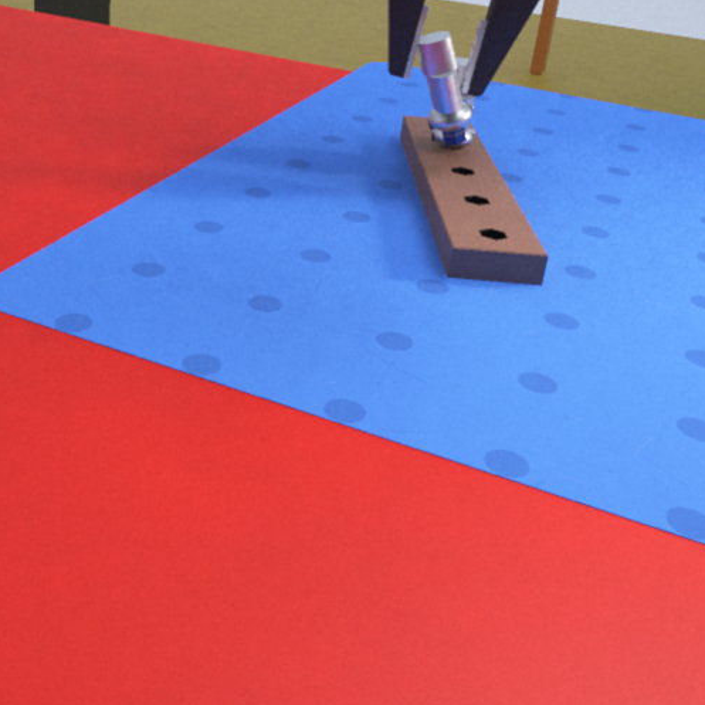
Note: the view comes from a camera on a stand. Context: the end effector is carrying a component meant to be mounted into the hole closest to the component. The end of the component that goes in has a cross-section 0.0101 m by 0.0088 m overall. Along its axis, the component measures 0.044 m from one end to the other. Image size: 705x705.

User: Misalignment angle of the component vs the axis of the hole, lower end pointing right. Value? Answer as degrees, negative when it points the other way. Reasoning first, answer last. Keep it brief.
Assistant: Lower end at (455, 140)
30 mm back along its center line: (440, 71)
If it were straight, that would be at (467, 69)
The difference has a component of 26.1 px left
At about 2.55 px/mm, that's 26.1 / 2.55 = 10.2 mm
Its top leans asin(10.2 / 30) = 20° that way, so its lower end points right
Answer: 20

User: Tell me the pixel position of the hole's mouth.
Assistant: (462, 171)

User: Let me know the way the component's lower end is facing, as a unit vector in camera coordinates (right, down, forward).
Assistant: [0.27, 0.88, 0.38]

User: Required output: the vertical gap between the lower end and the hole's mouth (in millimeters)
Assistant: 13.1

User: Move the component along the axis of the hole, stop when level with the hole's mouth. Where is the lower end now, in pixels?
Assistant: (450, 171)

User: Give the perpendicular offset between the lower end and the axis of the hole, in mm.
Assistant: 5.6
